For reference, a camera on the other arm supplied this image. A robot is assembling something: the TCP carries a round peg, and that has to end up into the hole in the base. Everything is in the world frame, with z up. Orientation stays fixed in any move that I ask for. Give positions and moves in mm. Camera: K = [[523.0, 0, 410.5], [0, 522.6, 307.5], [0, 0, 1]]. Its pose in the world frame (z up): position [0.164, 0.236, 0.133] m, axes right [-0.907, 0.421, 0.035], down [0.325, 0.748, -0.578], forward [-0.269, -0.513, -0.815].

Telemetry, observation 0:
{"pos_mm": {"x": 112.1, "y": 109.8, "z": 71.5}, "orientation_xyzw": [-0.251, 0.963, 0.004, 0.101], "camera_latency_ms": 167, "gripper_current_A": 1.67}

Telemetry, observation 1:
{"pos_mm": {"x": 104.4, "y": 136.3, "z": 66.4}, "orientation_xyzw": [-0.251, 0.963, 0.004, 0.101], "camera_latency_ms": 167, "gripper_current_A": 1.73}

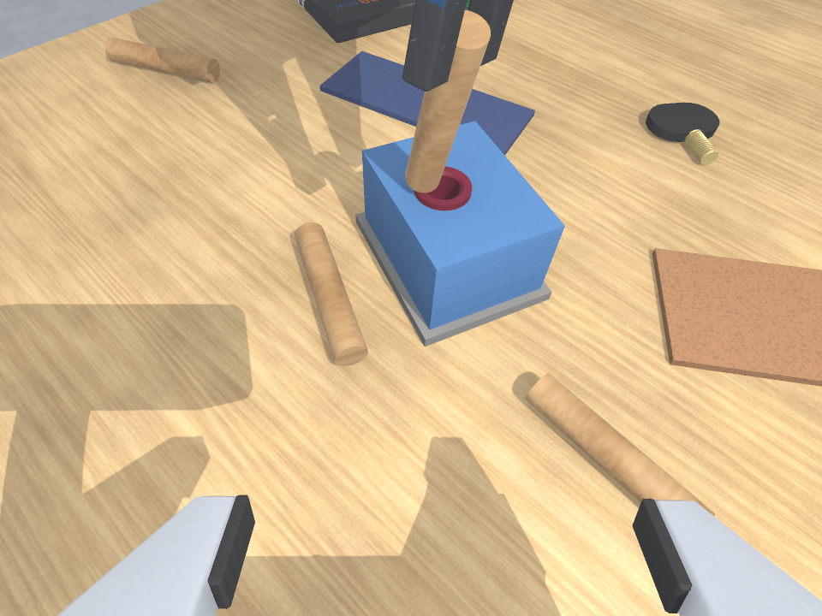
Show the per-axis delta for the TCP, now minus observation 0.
{"x": -7.7, "y": 26.5, "z": -5.1}

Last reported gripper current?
1.73 A

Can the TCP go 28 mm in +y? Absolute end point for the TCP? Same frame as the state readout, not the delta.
{"x": 104.4, "y": 164.3, "z": 66.4}

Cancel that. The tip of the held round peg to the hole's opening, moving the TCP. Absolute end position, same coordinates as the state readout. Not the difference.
{"x": 98.8, "y": 140.1, "z": 64.5}
